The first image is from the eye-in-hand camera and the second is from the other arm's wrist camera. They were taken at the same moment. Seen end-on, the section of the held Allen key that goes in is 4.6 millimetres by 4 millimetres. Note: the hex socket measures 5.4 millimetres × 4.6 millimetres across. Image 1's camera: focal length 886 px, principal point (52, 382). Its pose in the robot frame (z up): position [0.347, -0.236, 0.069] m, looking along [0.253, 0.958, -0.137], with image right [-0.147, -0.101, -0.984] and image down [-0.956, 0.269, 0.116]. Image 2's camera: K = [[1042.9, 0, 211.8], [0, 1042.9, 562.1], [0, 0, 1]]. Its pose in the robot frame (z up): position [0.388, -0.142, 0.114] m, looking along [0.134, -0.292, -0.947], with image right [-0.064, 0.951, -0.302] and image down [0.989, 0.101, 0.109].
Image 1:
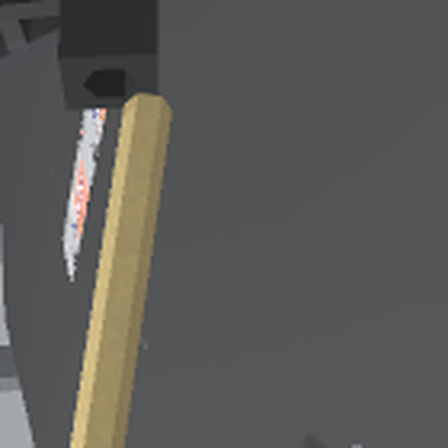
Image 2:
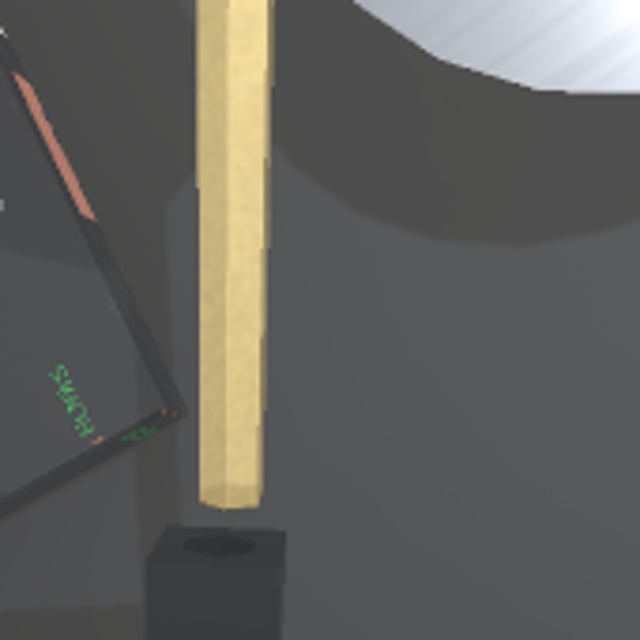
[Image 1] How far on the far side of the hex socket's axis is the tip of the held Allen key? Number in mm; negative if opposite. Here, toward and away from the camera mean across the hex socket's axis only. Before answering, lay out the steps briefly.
Image 1: tip at (148, 104), hex socket at (110, 83)
Image 2: tip at (231, 500), hex socket at (219, 545)
Let g be the gap along the axis, d the offset away from image 1's camera, and s the offset to the right in image 1
s ≈ 3.7 mm
In image 1 it looks 2.0 mm out along the axis: 0.83 g + 0.56 d - 0.01 s = 2.0
In image 2 it looks 0.8 mm across the axis (right is positive): 0.99 d + 0.12 s = 0.8
Solving: g = 2.2 mm, d = 0.4 mm
=> 0.4
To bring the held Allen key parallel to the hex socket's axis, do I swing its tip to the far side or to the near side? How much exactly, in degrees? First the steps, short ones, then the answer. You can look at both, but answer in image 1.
If it were straight, the held Allen key would be seen about 57° from end-on
It's seen about 57° from end-on
Its rear end leans 57 - 57 = 0°
=> 0 degrees
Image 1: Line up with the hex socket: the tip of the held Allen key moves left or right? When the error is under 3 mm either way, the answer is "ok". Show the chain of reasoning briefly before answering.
Tip at (148, 104), hex socket at (110, 83)
Gap along the axis ≈ 2.2 mm
Pushed straight in, it lands at (148, 84)
Its miss has a component of 38.4 px right
Scale that way ≈ 10.35 px/mm
Offset = 38.4 / 10.35 = 3.7 mm
=> left
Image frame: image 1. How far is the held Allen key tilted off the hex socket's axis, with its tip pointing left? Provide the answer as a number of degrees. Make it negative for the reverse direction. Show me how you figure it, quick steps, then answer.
Tip at (148, 104)
30 mm back along its center line: (103, 403)
If it were straight, that would be at (151, 406)
The difference has a component of 48.2 px left
At about 11.46 px/mm, that's 48.2 / 11.46 = 4.2 mm
Its rear end leans asin(4.2 / 30) = 8° that way, so its tip points right
=> -8
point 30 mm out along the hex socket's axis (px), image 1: (109, 381)
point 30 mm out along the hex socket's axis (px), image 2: (226, 50)
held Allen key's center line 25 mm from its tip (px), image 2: (235, 107)
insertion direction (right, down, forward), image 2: [-0.01, 0.96, 0.29]
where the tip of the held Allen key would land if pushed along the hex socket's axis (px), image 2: (230, 531)
